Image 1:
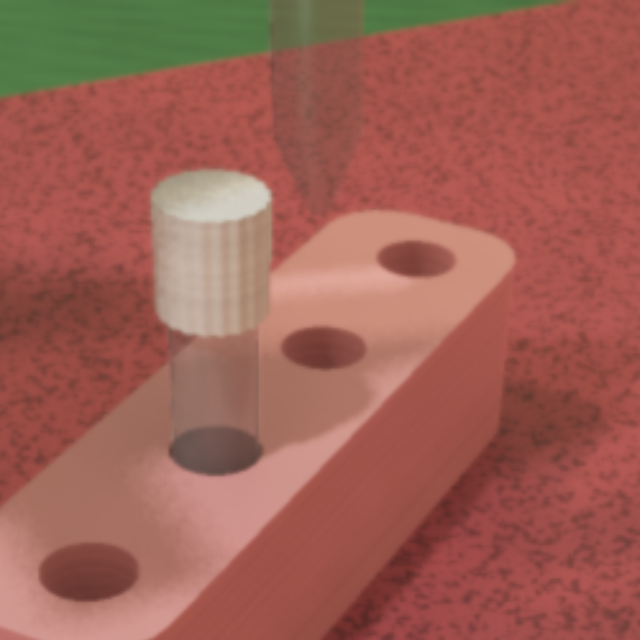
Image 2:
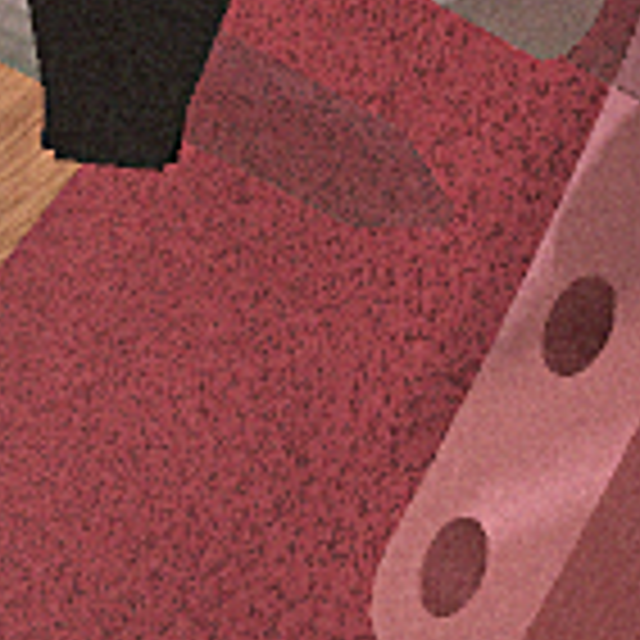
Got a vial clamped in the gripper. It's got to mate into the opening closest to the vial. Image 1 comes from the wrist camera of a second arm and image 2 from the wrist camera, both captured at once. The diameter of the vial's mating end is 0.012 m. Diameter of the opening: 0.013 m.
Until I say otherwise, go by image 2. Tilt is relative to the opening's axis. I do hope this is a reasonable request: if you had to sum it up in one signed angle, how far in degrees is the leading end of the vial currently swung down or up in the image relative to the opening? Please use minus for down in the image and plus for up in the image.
-2.7°
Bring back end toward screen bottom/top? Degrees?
Toward screen bottom, 2.7°
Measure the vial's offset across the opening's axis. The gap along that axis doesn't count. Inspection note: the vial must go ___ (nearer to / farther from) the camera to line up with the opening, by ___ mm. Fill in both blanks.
Nearer to, 1.0 mm
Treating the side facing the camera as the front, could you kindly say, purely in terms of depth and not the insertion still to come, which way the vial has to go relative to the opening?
Toward the front
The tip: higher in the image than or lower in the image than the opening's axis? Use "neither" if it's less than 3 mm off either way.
higher
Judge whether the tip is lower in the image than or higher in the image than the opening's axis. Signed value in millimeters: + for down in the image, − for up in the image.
-4.9
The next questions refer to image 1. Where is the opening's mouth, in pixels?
[323, 347]
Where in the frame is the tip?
[319, 210]
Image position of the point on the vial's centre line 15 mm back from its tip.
[317, 101]
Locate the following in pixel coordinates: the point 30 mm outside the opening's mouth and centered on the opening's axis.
[329, 146]
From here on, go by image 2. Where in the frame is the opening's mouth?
[578, 325]
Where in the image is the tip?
[445, 216]
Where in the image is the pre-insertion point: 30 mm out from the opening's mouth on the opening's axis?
[384, 236]
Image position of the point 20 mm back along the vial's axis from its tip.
[307, 140]
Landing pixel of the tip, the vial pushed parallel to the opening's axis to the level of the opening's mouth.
[591, 285]
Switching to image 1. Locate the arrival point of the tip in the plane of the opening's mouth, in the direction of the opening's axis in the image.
[315, 363]
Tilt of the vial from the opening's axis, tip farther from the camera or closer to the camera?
farther
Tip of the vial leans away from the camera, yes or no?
Yes
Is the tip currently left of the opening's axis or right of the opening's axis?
left
